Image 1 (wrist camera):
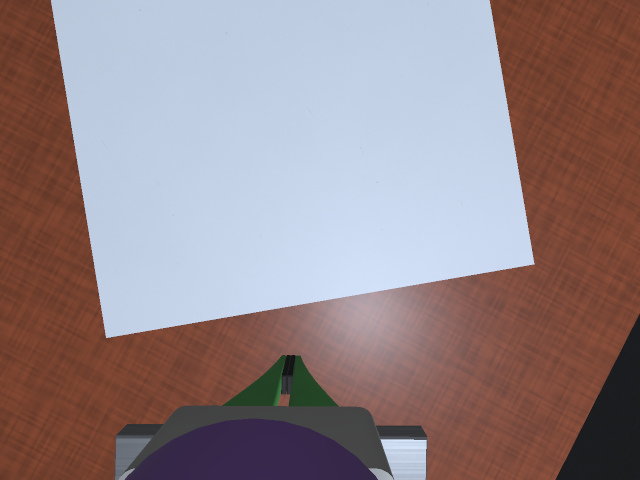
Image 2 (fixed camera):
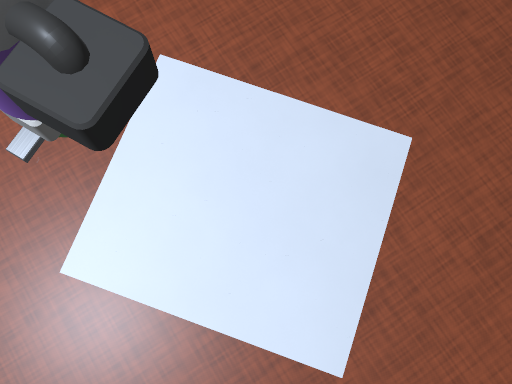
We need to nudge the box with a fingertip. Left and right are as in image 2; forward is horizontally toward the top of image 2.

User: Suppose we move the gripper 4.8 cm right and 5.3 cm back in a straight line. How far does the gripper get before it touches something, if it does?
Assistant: About 3.4 cm
